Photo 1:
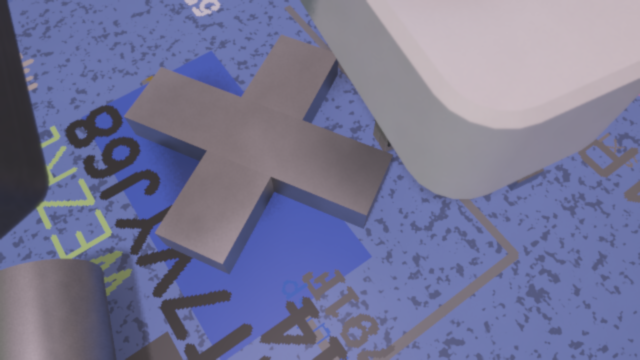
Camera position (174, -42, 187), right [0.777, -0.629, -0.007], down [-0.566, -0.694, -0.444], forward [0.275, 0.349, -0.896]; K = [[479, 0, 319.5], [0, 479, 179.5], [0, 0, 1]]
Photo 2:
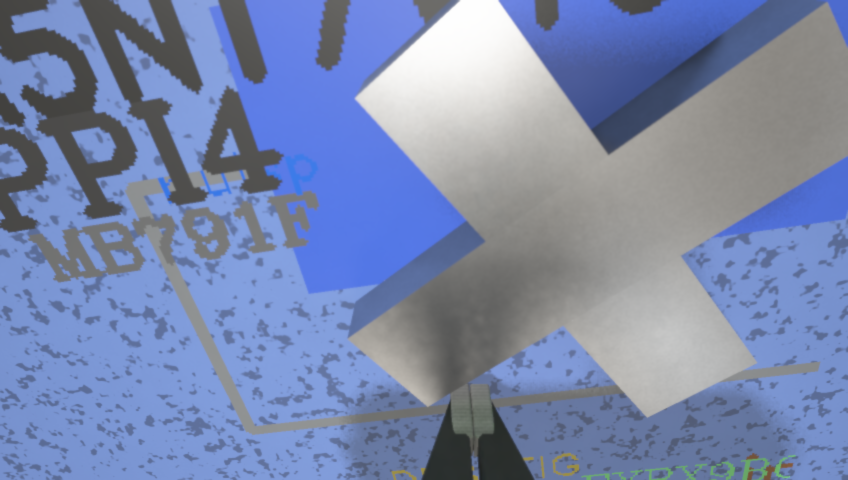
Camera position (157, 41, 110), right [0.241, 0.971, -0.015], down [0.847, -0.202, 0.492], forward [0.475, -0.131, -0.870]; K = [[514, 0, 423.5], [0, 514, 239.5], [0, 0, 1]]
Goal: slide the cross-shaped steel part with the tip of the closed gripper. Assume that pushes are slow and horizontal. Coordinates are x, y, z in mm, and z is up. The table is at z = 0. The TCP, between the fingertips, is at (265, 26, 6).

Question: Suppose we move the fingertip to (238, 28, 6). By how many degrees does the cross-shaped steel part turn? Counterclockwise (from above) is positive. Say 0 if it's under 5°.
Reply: -16
